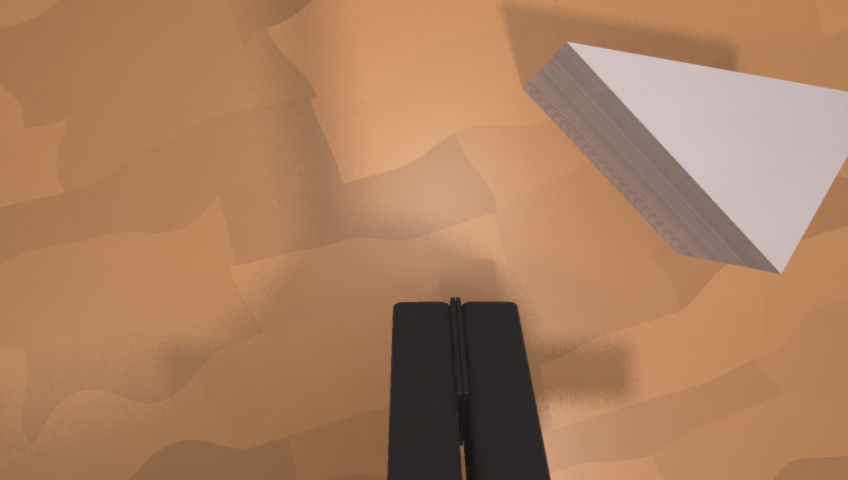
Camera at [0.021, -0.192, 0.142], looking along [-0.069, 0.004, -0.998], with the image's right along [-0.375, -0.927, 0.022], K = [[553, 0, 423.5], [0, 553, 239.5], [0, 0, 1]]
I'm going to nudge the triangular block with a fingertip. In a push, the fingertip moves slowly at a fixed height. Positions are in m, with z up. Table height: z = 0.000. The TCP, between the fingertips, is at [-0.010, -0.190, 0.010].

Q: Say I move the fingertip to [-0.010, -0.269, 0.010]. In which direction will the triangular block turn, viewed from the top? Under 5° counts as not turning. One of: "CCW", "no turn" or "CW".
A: CCW
